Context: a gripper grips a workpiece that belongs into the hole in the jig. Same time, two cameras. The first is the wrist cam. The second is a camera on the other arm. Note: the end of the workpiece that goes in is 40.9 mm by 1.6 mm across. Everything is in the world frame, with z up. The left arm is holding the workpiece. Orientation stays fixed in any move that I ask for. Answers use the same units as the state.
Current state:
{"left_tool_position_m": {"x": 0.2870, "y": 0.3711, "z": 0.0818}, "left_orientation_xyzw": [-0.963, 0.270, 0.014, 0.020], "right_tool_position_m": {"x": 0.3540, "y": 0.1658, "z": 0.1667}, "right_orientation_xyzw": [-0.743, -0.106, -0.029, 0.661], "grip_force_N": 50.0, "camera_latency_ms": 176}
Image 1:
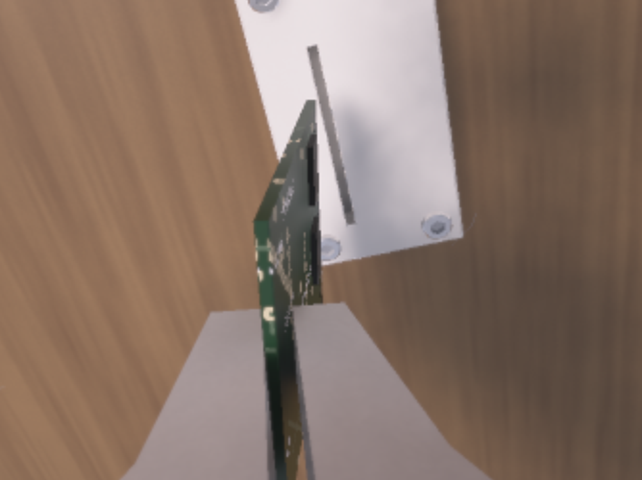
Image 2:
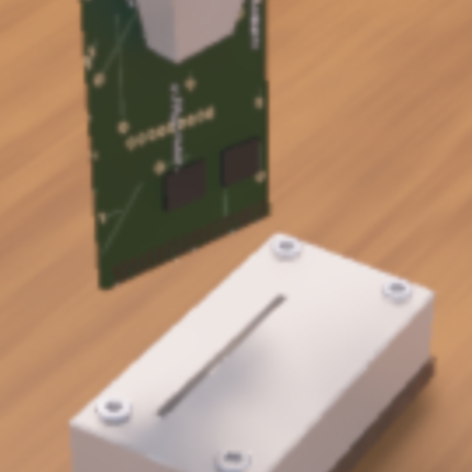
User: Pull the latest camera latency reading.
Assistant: 176 ms

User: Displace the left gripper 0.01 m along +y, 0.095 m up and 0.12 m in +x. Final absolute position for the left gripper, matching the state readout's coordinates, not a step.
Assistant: {"x": 0.4070, "y": 0.3811, "z": 0.1768}

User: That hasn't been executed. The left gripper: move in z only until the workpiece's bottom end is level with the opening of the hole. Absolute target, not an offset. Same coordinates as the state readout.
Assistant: {"x": 0.2870, "y": 0.3711, "z": 0.0602}
